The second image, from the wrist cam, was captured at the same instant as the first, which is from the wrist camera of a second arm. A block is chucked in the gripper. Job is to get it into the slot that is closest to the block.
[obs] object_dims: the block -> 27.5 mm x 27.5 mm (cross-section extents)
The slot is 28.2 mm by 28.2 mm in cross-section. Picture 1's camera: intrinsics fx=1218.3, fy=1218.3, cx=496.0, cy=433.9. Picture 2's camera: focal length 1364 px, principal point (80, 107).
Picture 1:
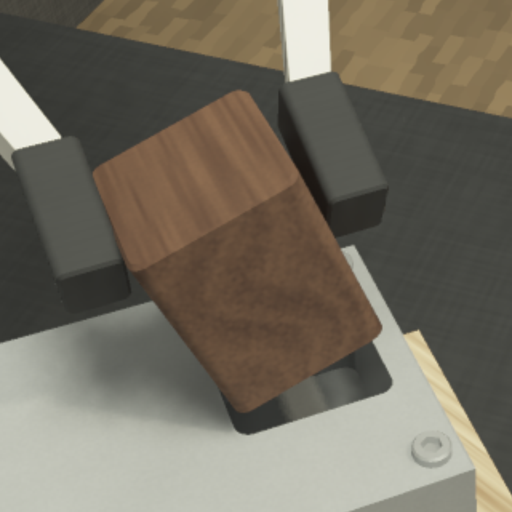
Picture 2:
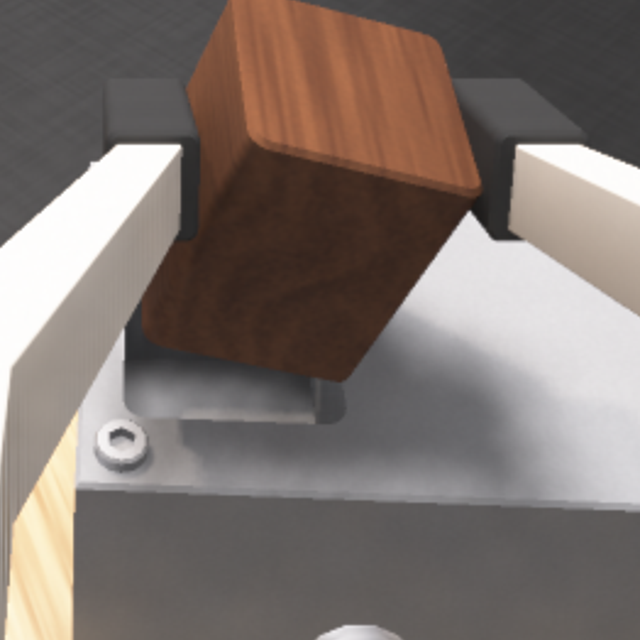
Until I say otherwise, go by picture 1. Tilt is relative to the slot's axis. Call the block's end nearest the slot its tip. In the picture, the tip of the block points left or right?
right
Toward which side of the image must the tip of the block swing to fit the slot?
Left
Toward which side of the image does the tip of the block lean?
Right
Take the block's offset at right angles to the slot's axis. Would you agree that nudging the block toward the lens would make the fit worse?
Yes
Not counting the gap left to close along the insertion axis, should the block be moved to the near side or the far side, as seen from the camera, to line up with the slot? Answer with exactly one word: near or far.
far
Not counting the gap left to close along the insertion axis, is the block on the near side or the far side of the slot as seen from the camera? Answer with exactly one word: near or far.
near
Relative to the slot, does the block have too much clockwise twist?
No.
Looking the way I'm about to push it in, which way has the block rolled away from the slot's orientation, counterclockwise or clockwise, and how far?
Counterclockwise, 2°.
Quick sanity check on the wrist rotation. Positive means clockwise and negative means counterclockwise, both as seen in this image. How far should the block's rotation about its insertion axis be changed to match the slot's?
2°
